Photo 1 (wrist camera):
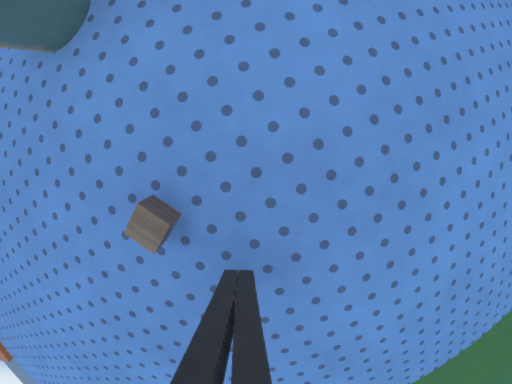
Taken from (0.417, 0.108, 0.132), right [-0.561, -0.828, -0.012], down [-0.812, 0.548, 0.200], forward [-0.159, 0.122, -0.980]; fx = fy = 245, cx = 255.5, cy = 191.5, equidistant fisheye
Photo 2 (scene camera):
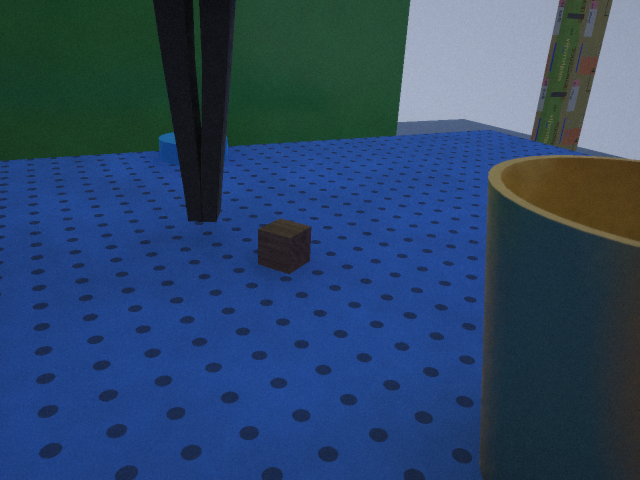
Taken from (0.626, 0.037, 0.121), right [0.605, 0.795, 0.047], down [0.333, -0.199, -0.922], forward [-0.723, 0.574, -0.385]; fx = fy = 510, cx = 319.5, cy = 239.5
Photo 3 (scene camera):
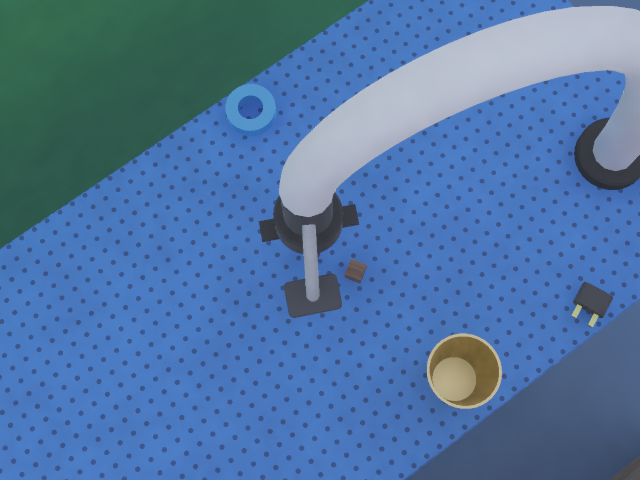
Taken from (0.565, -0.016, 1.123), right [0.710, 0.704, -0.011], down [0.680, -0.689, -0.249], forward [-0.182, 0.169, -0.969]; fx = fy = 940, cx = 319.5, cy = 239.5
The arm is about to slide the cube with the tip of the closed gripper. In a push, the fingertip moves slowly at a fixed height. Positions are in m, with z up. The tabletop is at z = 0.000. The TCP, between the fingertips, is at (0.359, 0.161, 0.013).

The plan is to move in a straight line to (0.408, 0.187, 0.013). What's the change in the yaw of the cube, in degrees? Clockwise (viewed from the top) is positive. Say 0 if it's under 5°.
49
